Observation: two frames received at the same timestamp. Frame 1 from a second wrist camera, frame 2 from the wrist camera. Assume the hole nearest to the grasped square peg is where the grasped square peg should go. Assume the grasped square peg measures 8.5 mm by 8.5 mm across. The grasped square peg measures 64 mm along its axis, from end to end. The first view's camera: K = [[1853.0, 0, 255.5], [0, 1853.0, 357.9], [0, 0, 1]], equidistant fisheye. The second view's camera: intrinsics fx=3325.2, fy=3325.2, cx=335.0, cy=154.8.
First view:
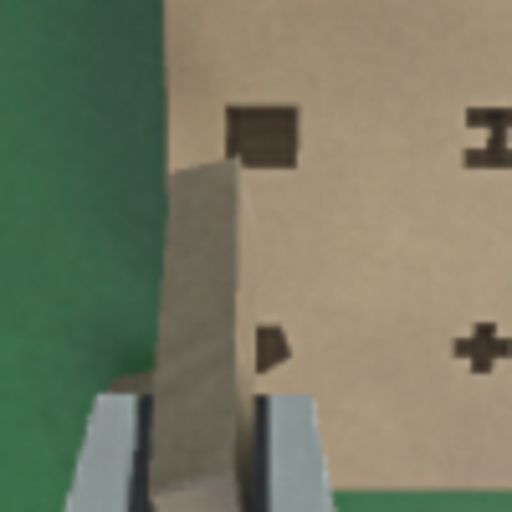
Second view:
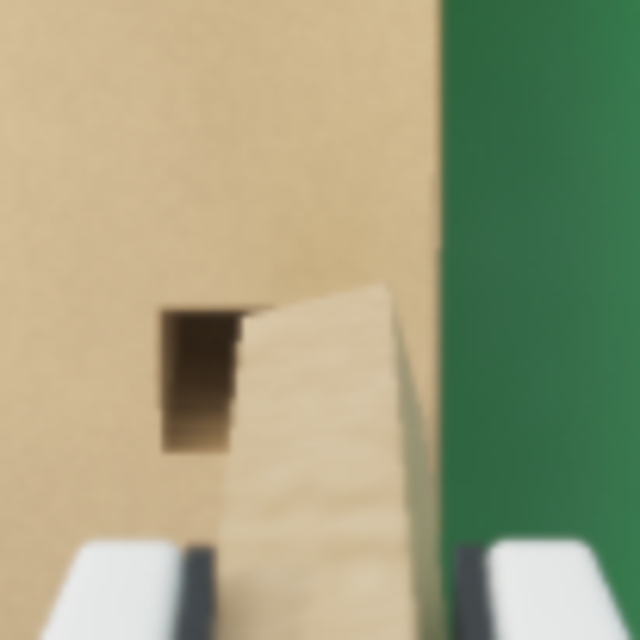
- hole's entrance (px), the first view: (262, 136)
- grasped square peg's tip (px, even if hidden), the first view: (214, 191)
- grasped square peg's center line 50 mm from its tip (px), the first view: (204, 431)
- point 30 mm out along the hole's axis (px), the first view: (262, 252)
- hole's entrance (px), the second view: (236, 380)
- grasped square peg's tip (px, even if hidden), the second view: (334, 367)
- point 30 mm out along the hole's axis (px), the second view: (219, 548)
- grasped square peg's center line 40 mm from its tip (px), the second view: (334, 594)
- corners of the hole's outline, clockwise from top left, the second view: (158, 306), (312, 306), (312, 453), (160, 453)
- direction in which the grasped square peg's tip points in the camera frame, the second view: [0.00, -0.20, 0.98]
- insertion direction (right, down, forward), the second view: [0.00, -0.22, 0.98]
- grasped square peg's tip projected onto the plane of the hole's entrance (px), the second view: (334, 326)
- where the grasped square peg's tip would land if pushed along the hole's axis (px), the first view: (215, 160)
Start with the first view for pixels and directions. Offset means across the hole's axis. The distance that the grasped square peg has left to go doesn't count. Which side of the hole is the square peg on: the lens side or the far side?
the far side
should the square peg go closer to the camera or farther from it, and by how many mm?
closer to the camera, 3.5 mm
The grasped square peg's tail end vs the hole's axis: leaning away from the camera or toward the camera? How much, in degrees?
away, 1°
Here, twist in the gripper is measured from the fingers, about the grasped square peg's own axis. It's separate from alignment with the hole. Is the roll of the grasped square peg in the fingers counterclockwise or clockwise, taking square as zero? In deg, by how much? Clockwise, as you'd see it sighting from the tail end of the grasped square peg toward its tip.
counterclockwise, 14°
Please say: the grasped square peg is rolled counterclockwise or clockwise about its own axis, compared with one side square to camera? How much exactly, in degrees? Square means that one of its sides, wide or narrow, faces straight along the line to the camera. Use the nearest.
counterclockwise, 17°
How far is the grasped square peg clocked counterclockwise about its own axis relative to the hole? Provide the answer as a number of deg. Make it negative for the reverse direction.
+14
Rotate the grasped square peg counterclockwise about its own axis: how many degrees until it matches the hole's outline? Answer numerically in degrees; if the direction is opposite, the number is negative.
-14
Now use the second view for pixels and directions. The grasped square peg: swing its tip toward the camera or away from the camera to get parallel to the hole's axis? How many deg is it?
toward, 1°
